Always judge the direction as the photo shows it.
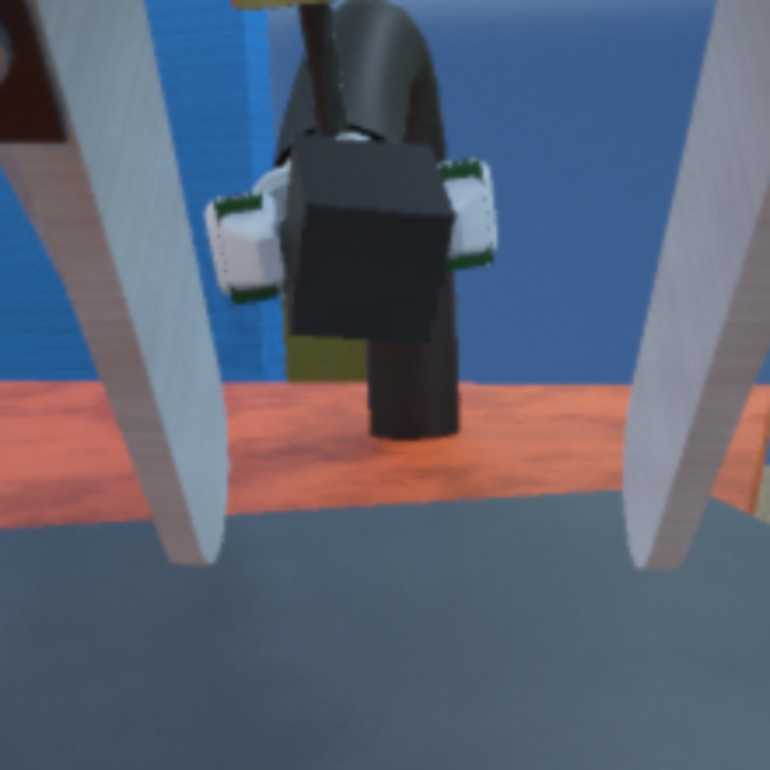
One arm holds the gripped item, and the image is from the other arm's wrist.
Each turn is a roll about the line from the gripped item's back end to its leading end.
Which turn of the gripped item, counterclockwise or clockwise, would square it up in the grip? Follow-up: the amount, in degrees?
counterclockwise, 15 deg
